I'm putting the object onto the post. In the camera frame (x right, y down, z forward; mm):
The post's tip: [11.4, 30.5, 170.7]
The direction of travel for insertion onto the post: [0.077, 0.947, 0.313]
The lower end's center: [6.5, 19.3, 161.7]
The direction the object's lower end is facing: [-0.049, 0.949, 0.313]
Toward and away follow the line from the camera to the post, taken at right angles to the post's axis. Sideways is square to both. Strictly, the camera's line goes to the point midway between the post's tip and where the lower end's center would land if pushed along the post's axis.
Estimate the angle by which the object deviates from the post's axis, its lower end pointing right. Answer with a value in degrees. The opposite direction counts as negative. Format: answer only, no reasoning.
-7
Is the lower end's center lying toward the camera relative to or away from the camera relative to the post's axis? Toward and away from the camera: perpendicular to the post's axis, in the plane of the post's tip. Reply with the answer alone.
Toward
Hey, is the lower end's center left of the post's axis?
Yes
